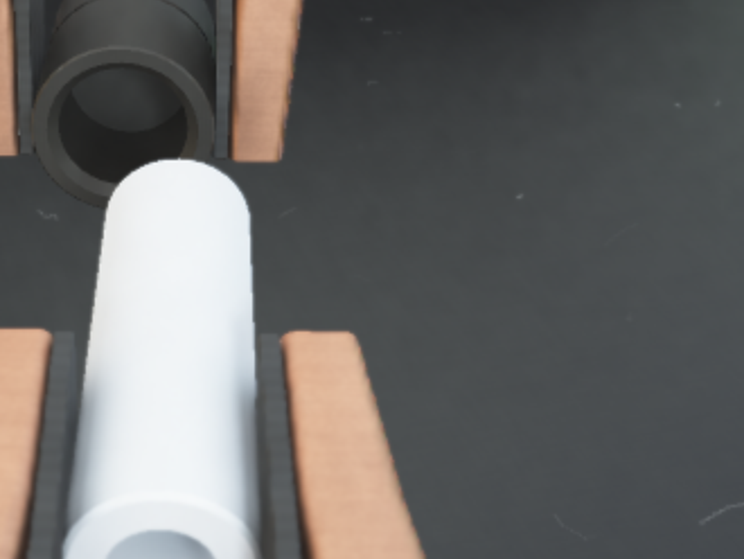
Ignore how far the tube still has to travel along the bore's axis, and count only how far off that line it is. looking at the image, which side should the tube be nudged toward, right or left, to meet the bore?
left
